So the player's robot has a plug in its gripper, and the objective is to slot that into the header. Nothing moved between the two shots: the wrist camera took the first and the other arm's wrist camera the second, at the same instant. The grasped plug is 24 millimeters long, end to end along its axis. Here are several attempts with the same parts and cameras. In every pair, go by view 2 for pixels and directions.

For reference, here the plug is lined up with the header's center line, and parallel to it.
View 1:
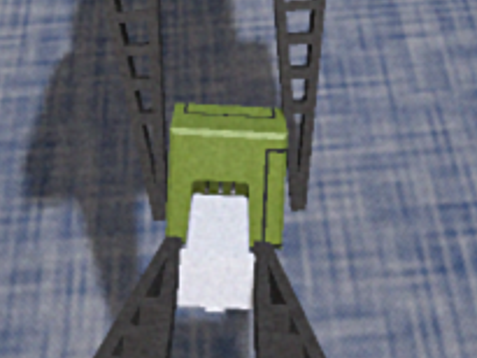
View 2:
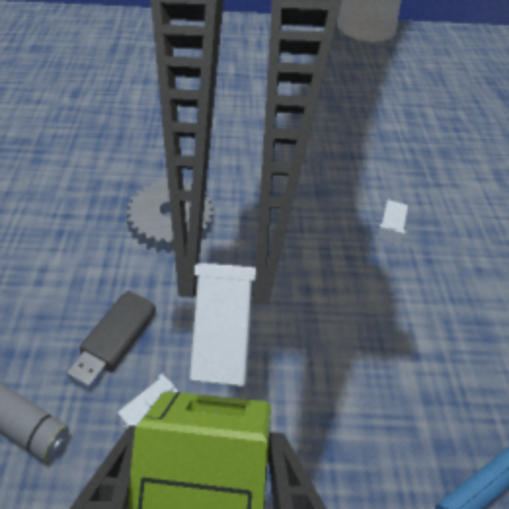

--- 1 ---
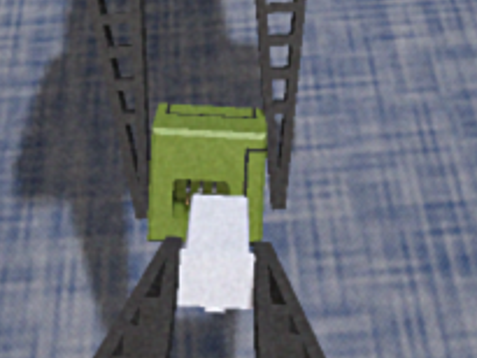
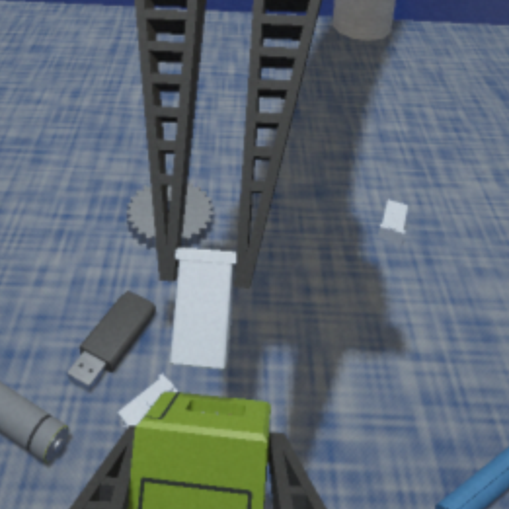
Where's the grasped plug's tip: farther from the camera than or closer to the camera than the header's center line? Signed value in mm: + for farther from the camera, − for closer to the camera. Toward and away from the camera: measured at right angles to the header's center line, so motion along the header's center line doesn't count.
-1
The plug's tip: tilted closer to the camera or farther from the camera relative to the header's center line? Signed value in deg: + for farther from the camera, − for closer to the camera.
0
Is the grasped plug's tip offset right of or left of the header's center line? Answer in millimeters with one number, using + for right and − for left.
-4
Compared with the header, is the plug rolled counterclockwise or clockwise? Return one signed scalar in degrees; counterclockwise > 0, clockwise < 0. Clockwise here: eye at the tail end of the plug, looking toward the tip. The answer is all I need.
0
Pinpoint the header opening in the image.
(216, 407)
